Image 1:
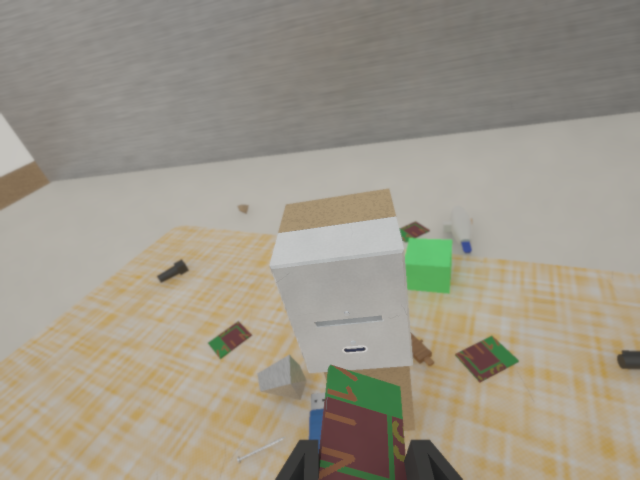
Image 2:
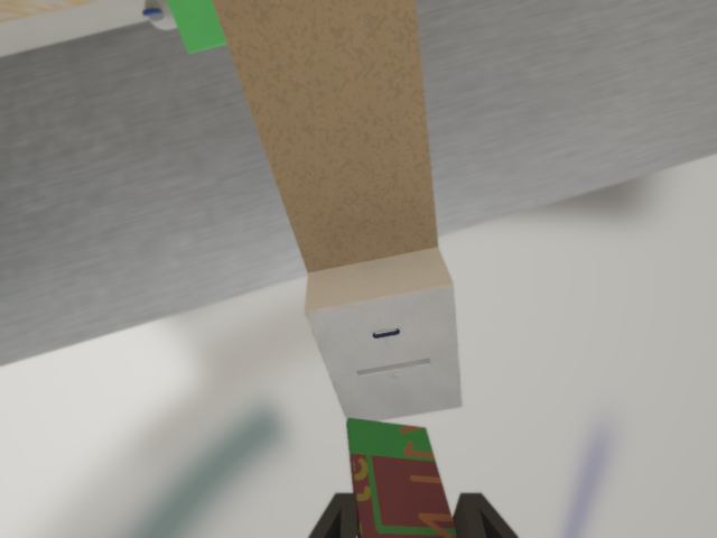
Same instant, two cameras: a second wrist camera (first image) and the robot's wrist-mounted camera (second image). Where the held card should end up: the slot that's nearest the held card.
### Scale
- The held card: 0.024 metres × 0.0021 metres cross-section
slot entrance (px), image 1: (348, 321)
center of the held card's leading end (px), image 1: (364, 376)
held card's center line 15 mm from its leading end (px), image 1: (363, 425)
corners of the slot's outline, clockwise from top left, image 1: (315, 322), (381, 315), (382, 320), (316, 327)
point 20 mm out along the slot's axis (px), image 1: (349, 370)
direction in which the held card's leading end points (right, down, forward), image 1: [0.11, -0.60, 0.79]
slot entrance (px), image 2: (393, 367)
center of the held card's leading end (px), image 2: (386, 424)
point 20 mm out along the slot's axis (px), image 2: (402, 422)
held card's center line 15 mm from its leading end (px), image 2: (397, 477)
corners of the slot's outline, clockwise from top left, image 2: (356, 371), (430, 358), (430, 363), (358, 376)
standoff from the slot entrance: 21 mm
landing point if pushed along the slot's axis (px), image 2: (379, 365)
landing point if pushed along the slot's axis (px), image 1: (361, 324)
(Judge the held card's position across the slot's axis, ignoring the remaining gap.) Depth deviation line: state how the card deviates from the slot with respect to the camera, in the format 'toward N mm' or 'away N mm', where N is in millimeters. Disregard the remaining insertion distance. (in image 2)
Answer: toward 2 mm
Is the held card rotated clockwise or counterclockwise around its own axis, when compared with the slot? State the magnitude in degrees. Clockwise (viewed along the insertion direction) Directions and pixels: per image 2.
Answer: 32° clockwise
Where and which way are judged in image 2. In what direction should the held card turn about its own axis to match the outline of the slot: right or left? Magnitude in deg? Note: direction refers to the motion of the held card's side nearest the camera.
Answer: 32° left
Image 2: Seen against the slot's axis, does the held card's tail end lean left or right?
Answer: right
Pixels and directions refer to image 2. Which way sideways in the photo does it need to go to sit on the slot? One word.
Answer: right
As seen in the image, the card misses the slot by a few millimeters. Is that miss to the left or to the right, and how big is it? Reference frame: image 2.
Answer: To the left, 5 mm
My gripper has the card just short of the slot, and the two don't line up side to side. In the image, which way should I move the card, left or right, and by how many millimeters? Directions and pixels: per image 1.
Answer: Left, 5 mm
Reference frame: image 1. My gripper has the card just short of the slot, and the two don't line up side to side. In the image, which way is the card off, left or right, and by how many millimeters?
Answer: Right, 5 mm
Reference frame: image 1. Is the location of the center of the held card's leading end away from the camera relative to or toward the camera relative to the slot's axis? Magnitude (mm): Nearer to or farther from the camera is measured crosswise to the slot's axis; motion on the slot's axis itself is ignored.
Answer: 2 mm away
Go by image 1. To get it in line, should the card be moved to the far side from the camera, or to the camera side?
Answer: To the camera side, 2 mm.
